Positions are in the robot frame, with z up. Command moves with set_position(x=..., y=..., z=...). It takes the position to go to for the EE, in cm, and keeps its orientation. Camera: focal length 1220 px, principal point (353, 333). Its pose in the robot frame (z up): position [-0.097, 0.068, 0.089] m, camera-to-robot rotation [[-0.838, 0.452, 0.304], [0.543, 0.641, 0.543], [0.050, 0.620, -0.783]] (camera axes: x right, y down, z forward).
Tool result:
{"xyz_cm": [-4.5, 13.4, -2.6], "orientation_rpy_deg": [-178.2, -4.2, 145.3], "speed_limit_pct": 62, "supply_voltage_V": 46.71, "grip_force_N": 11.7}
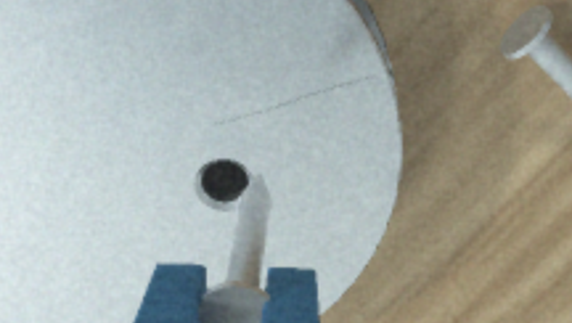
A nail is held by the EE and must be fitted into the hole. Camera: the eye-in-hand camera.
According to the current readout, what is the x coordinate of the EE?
-4.5 cm
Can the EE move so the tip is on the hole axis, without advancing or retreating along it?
set_position(x=-3.5, y=13.9, z=-2.6)
